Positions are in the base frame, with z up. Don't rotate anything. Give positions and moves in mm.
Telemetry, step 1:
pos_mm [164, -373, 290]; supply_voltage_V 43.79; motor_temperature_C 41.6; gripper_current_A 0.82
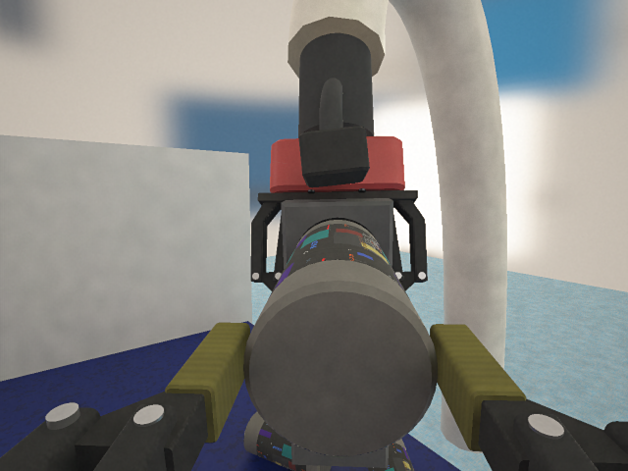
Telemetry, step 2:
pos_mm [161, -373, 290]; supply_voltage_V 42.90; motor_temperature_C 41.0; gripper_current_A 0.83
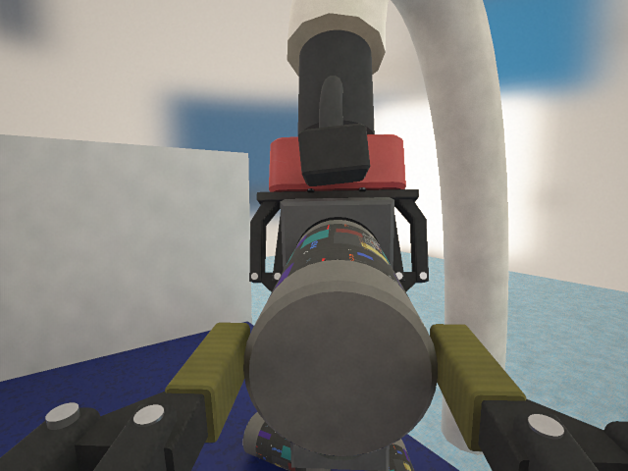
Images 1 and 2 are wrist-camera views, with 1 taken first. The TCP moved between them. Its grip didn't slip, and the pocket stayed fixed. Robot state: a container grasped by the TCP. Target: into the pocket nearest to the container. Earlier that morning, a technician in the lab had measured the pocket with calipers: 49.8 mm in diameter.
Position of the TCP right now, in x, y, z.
[161, -373, 290]
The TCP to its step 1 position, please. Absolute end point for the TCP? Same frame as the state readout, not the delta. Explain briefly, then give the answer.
Now at [161, -373, 290]
Move by [3, 0, 0]
x: 161 + 3 = 164
y: -373 + 0 = -373
z: 290 + 0 = 290
Answer: [164, -373, 290]
